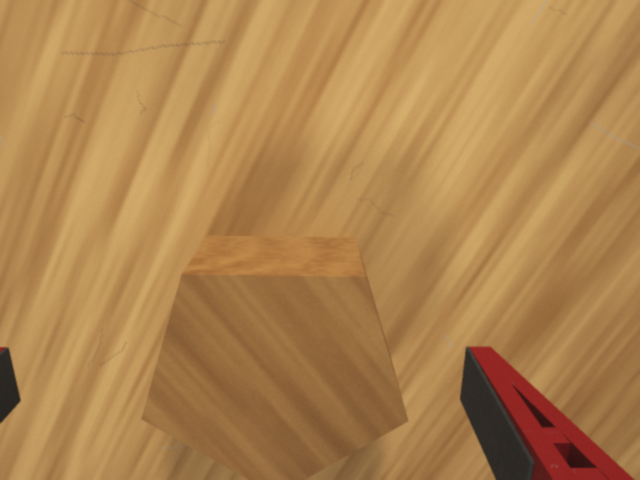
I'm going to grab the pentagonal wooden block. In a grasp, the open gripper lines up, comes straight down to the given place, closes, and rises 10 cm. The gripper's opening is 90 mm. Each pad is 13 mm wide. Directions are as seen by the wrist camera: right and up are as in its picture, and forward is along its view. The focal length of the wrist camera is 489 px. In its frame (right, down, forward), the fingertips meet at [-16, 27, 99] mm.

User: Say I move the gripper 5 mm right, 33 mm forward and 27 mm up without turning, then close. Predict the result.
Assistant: It's held firmly, and lifts cleanly.

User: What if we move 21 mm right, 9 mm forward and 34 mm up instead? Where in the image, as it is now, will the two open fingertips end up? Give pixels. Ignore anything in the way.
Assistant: [134, 209] and [545, 210]

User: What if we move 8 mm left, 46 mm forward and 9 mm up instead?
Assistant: [85, 302] and [390, 302]

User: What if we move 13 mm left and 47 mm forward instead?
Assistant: [68, 331] and [372, 330]

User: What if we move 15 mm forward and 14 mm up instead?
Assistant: [56, 295] and [443, 295]
